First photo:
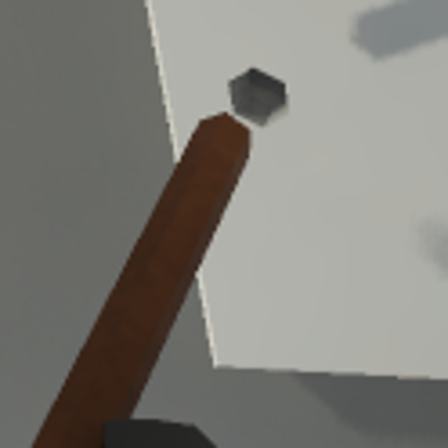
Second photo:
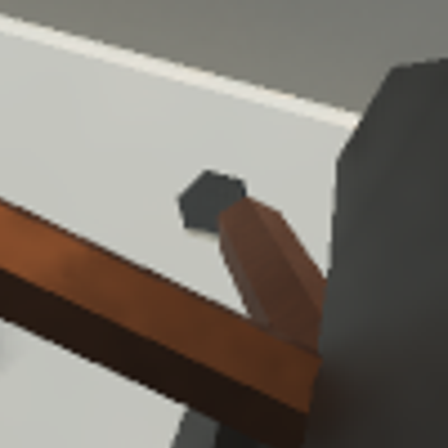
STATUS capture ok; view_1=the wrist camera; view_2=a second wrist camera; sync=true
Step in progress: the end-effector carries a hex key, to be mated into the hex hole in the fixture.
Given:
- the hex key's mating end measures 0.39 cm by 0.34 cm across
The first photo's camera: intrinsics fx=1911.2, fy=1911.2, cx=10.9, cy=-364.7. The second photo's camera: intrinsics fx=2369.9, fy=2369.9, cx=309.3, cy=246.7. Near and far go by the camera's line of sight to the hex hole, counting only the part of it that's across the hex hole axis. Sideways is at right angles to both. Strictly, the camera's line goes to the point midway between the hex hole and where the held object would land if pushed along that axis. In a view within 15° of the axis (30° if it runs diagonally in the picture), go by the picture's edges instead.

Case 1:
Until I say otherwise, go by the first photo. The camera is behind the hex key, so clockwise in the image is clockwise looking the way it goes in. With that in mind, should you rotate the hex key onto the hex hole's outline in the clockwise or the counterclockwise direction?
Rotate it in the counterclockwise direction.

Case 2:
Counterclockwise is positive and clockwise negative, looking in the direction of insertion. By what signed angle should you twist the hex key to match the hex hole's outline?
+11°

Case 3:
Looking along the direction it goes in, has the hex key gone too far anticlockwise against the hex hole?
No

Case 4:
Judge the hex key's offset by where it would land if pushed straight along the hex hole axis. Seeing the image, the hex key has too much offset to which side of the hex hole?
The left

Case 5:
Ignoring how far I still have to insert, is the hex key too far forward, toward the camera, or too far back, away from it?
It's too far forward.
